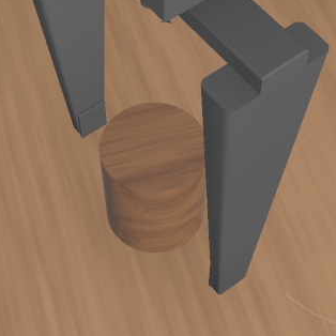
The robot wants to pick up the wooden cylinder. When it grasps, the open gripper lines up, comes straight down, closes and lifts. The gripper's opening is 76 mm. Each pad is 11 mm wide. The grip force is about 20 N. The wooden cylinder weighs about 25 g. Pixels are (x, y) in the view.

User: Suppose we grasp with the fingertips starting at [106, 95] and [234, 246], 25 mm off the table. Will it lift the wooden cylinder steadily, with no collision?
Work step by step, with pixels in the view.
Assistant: Way in: clear.
The fingers overlap it by 16 mm from their tips.
Width at the pads: 35 mm
Once gripped, the pads press on it head-on.
Weight: about 25 g
Center of mass: [154, 179], 5 mm horizontally from the middle of where it's gripped
The pads can hold that.
Answer: Yes.
